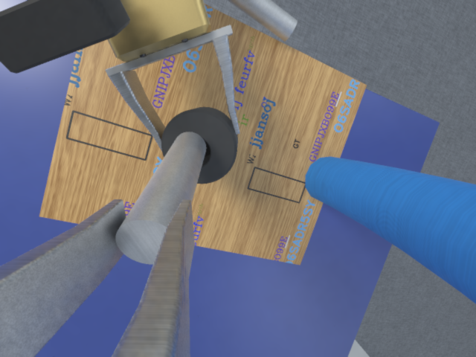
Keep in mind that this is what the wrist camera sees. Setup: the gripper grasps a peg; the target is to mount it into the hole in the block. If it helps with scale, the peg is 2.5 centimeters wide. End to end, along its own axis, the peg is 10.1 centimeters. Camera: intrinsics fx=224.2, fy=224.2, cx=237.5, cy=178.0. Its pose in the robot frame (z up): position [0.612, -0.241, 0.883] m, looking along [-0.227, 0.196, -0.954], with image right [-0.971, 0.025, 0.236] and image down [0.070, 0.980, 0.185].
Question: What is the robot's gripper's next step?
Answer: Swing the peg's tail end 10.3° up in the image, pivoting on its tip. Shift the peg 7 mm down in the image. Then push it straight in.
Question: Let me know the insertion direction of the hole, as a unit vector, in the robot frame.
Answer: [-0.25, -0.15, -0.96]
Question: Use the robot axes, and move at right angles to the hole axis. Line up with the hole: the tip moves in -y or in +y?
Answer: +y
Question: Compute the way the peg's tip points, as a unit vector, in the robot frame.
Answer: [-0.22, -0.33, -0.92]
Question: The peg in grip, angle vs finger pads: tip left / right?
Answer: left
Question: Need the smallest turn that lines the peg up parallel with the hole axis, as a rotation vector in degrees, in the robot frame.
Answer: [10, 1, -3]
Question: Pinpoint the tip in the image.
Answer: (190, 147)
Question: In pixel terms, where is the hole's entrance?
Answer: (193, 152)
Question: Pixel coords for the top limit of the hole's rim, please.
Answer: (192, 135)
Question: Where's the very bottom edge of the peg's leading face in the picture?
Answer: (192, 161)
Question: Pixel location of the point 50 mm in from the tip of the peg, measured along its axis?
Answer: (176, 179)
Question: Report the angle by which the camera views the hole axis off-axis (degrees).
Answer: 18.0°
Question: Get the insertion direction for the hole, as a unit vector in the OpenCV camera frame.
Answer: [0.02, -0.34, 0.94]
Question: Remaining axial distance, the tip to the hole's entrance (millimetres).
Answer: Hard to tell from this far: roughly 2 to 23 mm. A closer look would help.
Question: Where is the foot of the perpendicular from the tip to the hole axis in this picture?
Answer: (191, 155)
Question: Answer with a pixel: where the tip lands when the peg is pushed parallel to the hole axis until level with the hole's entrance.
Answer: (192, 144)
